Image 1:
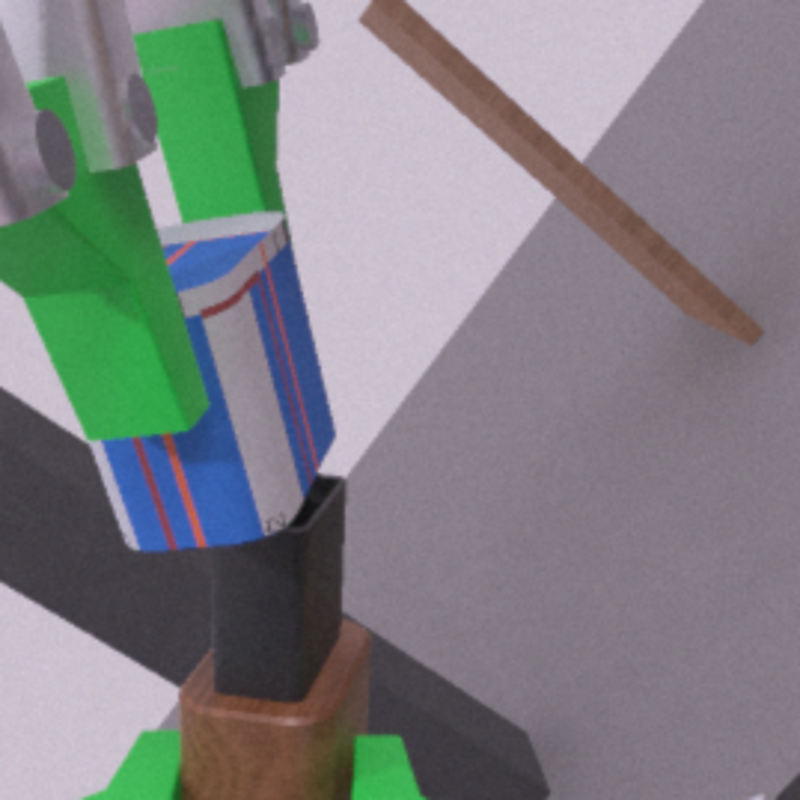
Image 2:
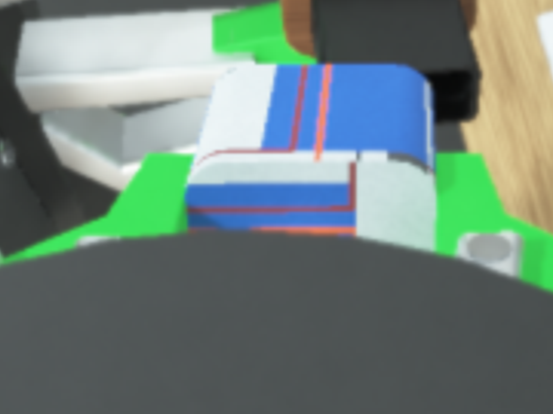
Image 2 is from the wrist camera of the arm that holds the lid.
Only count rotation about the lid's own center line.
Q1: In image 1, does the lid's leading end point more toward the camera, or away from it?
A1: Away
